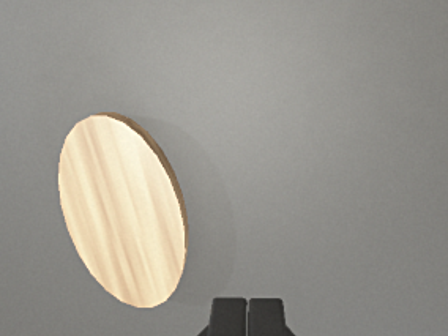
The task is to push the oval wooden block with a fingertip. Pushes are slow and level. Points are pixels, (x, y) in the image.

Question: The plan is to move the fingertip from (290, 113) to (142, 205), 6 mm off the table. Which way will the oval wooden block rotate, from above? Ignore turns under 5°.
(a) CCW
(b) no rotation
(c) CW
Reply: b
